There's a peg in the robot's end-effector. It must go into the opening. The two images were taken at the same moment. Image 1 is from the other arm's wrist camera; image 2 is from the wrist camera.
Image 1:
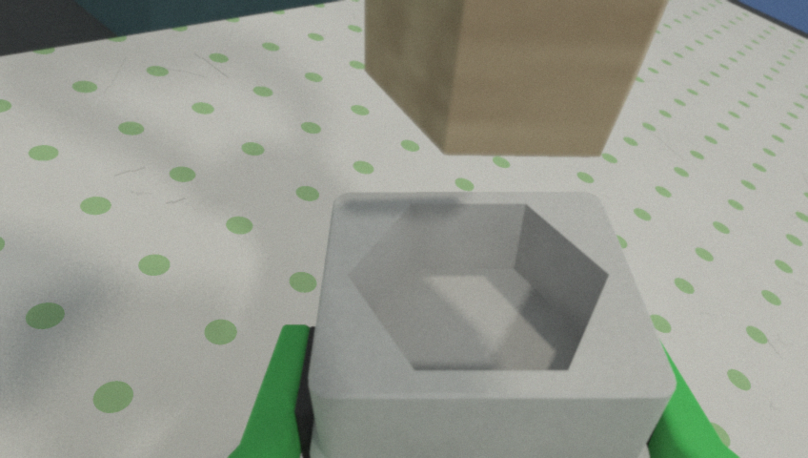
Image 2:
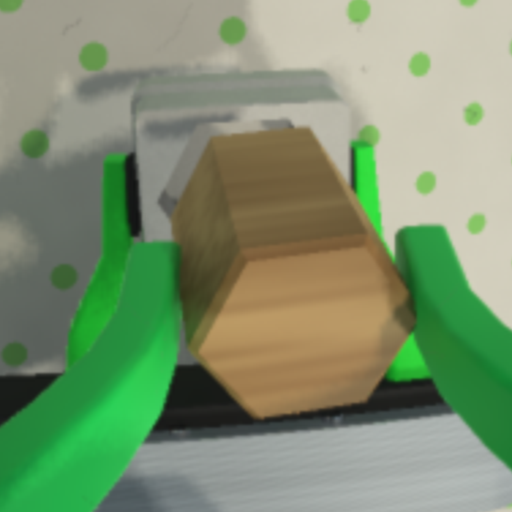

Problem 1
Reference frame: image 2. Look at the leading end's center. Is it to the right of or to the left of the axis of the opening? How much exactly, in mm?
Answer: right, 3 mm
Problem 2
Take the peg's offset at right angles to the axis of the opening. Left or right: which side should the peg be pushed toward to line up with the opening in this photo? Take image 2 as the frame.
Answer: left
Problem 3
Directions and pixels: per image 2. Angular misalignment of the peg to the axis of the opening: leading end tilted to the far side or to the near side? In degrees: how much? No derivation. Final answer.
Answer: near side, 9°
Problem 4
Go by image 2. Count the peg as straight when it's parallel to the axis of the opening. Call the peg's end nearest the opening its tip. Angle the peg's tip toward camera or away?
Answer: away
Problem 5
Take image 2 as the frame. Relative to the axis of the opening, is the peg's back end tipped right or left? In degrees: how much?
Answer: right, 1°
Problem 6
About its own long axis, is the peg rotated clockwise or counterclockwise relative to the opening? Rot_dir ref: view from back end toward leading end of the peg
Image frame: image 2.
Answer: counterclockwise
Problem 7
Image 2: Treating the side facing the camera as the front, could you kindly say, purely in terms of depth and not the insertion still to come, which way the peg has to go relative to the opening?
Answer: Toward the back
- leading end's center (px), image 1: (500, 82)
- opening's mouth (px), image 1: (478, 274)
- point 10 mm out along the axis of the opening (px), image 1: (485, 216)
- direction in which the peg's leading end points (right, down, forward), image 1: [-0.05, 0.65, 0.76]
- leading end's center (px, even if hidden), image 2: (263, 203)
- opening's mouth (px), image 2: (246, 196)
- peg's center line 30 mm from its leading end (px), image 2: (299, 307)
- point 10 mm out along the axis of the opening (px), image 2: (250, 214)
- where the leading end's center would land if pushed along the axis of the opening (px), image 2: (251, 163)
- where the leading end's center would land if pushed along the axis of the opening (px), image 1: (481, 240)
